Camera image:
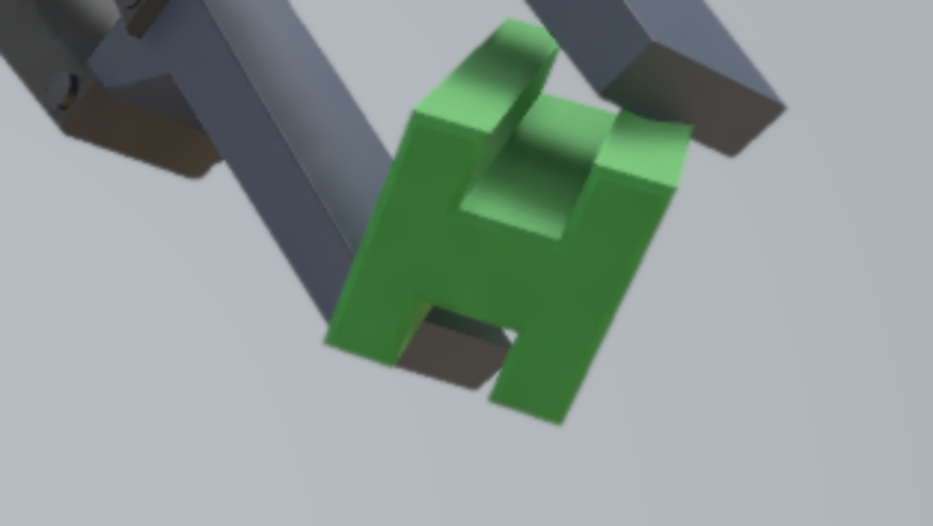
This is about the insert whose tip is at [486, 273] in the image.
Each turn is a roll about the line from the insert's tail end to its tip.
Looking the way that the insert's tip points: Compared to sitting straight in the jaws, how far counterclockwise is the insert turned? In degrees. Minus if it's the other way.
-23
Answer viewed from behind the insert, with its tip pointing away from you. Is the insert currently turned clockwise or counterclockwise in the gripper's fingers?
clockwise
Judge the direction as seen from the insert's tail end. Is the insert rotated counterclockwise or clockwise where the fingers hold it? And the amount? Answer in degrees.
clockwise, 23°
